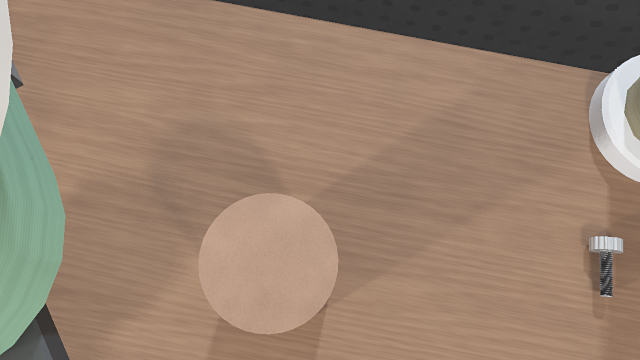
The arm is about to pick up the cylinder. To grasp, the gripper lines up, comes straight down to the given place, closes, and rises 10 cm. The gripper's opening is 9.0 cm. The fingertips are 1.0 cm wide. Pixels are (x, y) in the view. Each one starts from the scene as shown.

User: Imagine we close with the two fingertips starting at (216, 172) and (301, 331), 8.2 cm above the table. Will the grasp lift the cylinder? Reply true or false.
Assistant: true

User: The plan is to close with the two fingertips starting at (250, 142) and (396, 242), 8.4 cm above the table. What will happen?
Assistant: The fingers miss it, and close on air.

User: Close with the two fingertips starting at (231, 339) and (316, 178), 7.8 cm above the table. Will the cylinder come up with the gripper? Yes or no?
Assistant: Yes

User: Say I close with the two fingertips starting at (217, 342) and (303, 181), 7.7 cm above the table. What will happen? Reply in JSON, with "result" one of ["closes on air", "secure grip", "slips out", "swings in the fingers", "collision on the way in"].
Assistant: {"result": "secure grip"}

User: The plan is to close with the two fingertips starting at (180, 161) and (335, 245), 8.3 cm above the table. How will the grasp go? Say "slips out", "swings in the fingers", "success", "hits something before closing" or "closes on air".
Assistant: hits something before closing

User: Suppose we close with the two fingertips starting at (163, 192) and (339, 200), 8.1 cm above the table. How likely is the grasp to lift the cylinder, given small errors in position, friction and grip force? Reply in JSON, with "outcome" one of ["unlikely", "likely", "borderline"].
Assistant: {"outcome": "unlikely"}

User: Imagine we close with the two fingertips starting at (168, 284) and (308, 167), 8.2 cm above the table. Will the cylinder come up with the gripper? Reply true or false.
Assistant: false

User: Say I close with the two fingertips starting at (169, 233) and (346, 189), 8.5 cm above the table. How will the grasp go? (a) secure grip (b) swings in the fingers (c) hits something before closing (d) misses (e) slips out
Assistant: e
